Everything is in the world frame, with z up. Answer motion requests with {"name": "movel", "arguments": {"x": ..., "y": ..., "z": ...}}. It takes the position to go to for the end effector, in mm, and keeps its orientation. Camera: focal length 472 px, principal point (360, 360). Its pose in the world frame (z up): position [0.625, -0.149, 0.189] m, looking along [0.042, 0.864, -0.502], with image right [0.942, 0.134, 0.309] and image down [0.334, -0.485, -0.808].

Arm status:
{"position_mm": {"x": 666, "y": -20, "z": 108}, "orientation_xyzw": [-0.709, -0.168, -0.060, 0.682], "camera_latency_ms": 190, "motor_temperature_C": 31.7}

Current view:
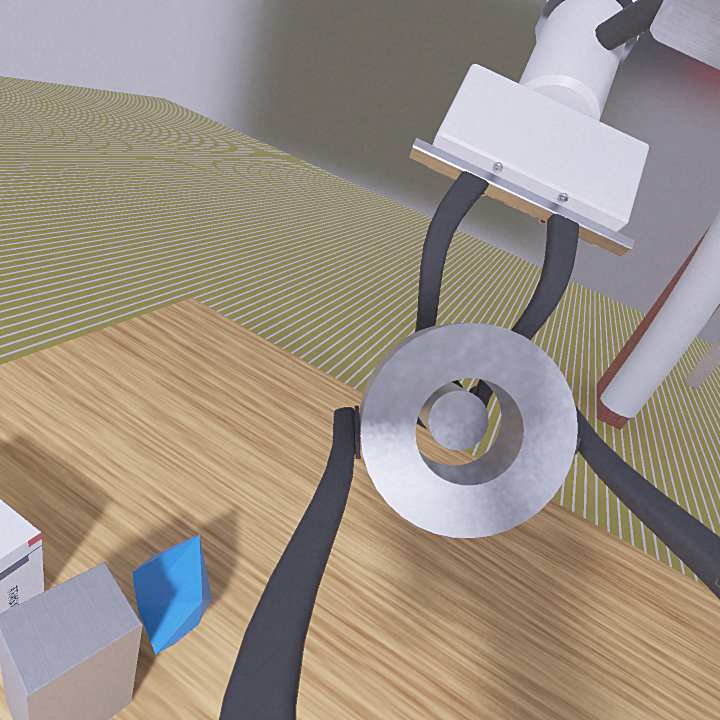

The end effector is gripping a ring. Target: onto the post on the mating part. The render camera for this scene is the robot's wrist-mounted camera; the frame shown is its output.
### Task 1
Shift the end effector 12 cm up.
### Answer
{"name": "movel", "arguments": {"x": 666, "y": -20, "z": 228}}
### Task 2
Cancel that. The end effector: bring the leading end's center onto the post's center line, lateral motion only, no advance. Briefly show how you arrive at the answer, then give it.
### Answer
Now at {"x": 666, "y": -20, "z": 108}
Move by {"x": 3, "y": 0, "z": 0}
x: 666 + 3 = 669
y: -20 + 0 = -20
z: 108 + 0 = 108
=> {"name": "movel", "arguments": {"x": 669, "y": -20, "z": 108}}
